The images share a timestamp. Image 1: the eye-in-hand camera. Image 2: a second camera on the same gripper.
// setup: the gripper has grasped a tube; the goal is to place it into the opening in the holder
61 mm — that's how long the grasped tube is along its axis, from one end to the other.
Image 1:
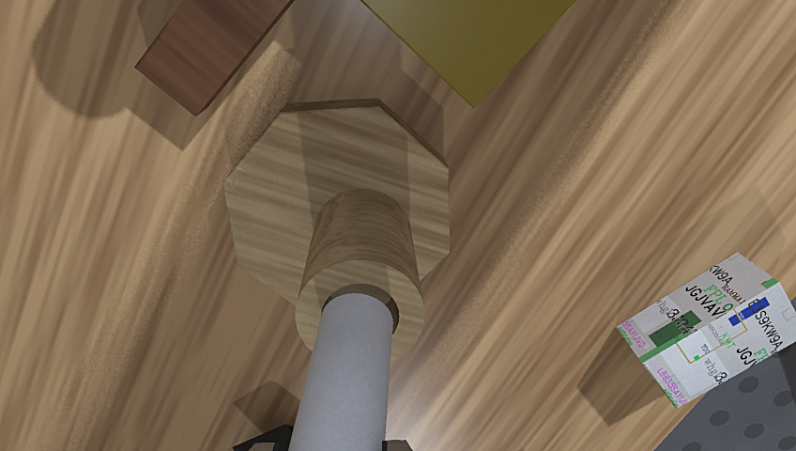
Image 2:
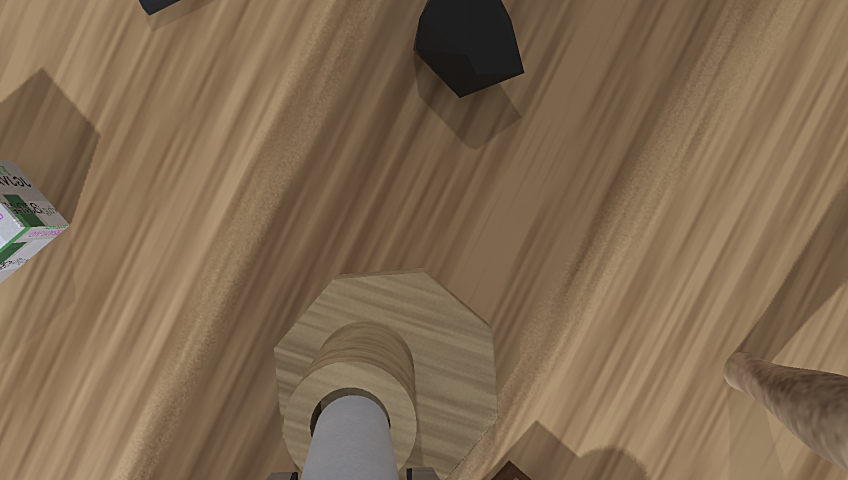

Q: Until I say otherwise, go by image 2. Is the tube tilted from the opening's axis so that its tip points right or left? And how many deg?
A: left, 3 degrees
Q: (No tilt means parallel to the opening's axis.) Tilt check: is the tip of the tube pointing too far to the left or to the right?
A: left
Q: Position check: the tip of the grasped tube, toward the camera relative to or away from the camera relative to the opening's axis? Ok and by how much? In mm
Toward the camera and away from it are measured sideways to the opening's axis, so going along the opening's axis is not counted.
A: away, 0.2 mm
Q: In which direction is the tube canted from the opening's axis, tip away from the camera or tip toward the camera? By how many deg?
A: away, 8 degrees
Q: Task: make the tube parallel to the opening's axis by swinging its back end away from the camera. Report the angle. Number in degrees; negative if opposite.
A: 8
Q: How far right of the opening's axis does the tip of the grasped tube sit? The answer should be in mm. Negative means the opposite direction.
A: 0.9
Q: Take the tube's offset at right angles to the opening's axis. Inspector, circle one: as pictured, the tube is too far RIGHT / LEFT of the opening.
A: Right
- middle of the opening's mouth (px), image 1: (360,317)
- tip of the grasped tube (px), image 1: (357,322)
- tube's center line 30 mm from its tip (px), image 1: (341,420)
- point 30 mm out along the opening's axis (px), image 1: (358,400)
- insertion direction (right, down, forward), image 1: [-0.05, -0.41, 0.91]
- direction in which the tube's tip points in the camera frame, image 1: [0.04, -0.51, 0.86]
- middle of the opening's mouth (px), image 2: (350,426)
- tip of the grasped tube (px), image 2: (352,432)
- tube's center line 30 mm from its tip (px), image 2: (350,475)
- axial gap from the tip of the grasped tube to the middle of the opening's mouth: 2.8 mm
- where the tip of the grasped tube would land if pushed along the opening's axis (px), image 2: (353,428)
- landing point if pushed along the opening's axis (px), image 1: (357,315)
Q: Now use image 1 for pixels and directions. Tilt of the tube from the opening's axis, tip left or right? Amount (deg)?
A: right, 5 degrees
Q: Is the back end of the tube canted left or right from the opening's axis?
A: left
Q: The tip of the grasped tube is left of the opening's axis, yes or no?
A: yes
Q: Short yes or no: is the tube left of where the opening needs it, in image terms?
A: Yes
